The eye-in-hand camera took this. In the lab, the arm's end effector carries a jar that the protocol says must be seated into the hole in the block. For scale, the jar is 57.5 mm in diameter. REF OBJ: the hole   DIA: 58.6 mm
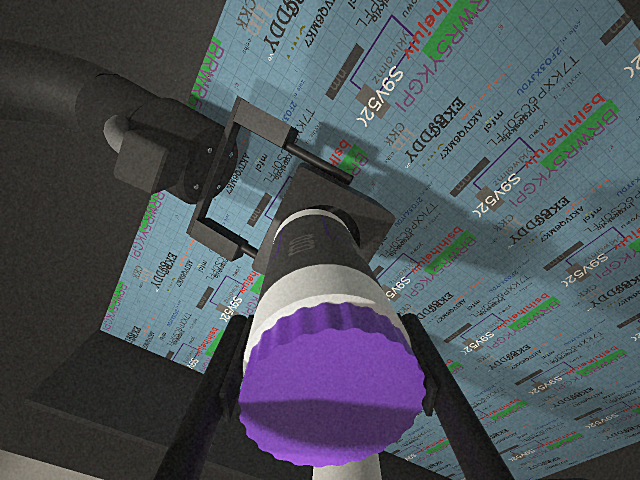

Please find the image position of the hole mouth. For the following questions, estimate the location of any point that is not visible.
(322, 242)
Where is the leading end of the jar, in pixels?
(313, 246)
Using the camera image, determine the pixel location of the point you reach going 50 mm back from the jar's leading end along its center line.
(317, 277)
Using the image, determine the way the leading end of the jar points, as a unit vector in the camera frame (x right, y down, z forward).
[-0.10, -0.34, 0.94]
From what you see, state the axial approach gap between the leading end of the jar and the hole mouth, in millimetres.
6 mm
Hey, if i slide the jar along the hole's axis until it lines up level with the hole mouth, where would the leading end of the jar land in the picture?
(312, 243)
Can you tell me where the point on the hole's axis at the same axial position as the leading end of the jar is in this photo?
(322, 245)
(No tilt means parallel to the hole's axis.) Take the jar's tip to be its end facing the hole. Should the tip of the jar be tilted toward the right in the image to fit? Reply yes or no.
yes
